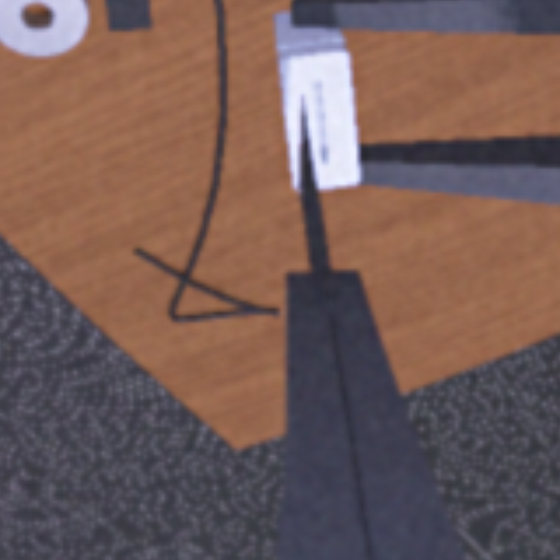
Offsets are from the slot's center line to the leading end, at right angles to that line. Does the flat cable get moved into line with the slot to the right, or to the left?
right

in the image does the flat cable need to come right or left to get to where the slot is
right

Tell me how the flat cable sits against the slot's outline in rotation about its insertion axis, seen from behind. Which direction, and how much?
Clockwise, 8 degrees

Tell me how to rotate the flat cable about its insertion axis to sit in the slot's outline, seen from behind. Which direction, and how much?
Counterclockwise, 8 degrees

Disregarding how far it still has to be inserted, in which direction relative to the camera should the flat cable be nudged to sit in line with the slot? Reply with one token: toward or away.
away

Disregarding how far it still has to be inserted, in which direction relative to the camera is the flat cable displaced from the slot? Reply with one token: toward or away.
toward

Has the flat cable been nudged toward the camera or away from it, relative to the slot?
Toward it
